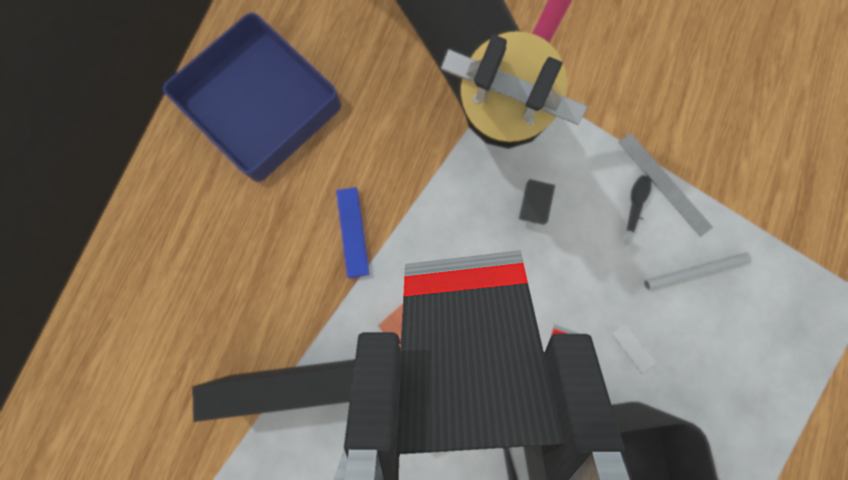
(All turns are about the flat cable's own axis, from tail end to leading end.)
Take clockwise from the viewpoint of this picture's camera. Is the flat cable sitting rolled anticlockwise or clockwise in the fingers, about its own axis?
Anticlockwise
